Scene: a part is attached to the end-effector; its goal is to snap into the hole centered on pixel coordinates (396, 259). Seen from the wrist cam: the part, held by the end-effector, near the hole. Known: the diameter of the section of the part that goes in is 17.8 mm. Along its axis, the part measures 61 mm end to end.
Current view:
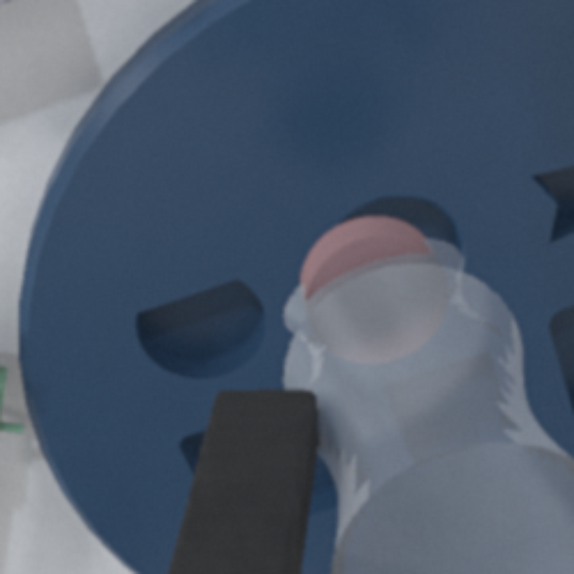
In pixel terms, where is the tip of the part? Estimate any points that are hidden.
(365, 268)
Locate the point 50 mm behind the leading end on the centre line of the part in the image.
(450, 495)
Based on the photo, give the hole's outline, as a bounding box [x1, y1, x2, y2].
[329, 198, 461, 316]
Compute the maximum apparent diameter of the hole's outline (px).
134 px
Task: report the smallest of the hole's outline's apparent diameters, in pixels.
116 px
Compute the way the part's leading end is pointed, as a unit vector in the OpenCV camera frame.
[-0.21, -0.53, 0.82]
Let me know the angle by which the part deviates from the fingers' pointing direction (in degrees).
12 degrees
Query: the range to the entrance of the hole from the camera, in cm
20.6 cm
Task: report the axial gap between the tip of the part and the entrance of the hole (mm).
22.2 mm
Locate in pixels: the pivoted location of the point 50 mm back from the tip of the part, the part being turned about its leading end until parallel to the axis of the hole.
(425, 518)
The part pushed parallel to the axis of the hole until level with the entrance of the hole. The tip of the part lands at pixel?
(346, 189)
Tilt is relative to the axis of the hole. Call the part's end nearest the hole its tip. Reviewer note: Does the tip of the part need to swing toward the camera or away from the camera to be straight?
The tip needs to swing 2° toward the camera.
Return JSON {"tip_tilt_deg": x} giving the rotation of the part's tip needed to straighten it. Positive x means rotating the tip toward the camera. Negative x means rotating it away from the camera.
{"tip_tilt_deg": 2}
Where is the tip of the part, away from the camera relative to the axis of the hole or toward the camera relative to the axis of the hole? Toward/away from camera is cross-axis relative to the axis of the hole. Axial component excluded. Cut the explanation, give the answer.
toward
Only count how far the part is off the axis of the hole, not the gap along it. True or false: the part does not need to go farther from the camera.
False
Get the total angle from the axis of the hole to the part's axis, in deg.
4 degrees
